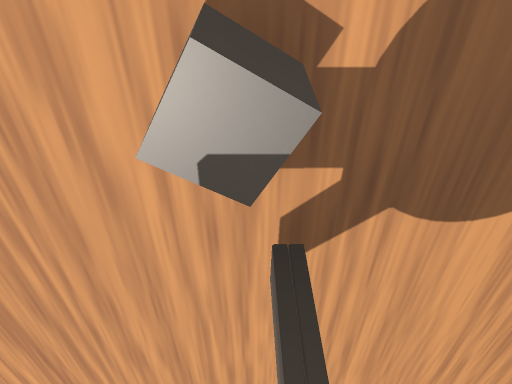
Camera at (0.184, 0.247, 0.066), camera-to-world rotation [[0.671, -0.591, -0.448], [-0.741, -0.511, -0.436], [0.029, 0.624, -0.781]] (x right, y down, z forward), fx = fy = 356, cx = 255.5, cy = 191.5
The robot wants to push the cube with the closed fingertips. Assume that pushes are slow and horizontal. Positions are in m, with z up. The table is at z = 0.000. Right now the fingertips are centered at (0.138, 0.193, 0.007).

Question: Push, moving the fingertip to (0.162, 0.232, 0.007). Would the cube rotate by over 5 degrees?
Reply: No

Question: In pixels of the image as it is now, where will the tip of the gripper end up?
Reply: (229, 98)

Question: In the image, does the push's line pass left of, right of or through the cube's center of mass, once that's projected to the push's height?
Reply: Through it

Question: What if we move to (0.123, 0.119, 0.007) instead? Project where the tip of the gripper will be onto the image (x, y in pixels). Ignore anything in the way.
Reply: (401, 369)
